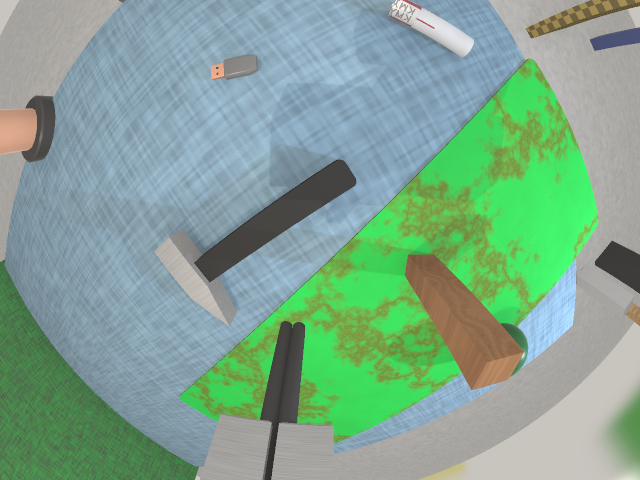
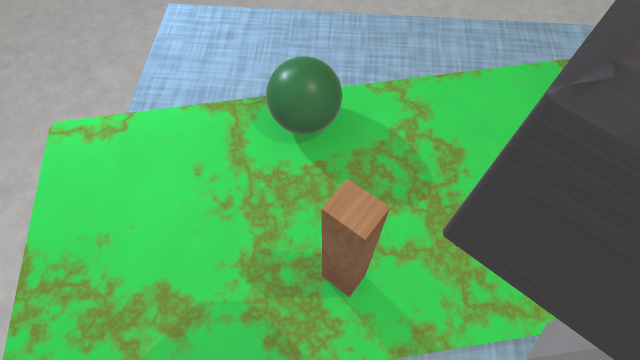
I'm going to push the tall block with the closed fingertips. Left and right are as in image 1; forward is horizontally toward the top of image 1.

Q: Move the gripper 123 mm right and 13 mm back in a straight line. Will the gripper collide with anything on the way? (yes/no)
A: yes
